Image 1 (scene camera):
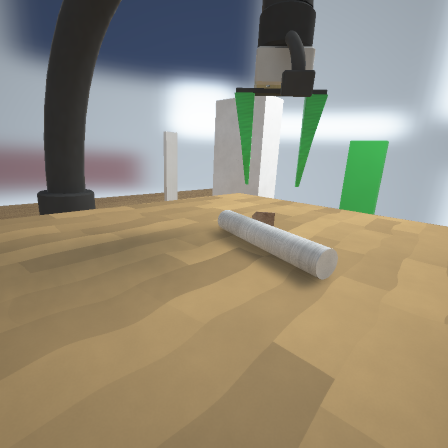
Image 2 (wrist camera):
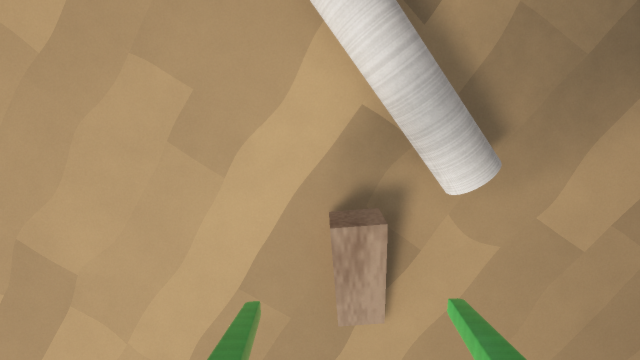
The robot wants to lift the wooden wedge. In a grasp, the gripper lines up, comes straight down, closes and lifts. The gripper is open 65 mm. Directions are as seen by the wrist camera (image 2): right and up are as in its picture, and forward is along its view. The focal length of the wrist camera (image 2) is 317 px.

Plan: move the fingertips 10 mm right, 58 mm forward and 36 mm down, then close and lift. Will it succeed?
No

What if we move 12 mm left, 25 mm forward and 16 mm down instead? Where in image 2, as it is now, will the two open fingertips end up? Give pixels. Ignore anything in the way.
[244, 321] and [396, 319]

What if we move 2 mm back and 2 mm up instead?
[259, 304] and [449, 301]
